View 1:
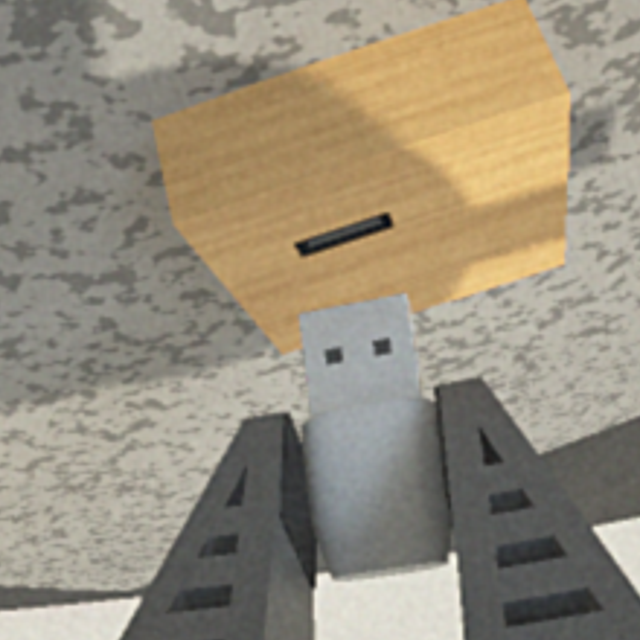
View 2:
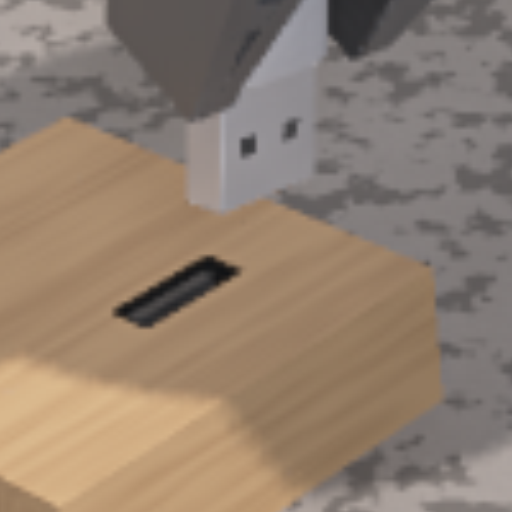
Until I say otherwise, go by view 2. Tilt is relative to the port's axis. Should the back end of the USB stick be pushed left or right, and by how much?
Left, 6°
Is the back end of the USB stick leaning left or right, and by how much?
Right, 6°
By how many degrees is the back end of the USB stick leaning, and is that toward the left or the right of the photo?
6°, toward the right.
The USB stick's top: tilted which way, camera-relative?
Away from the camera.
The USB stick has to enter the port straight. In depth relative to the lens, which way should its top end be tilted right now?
Toward the lens
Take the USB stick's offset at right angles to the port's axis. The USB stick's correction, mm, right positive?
-8 mm
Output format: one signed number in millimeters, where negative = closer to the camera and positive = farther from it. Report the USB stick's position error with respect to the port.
-8
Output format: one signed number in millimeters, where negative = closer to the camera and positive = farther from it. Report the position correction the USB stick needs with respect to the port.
8
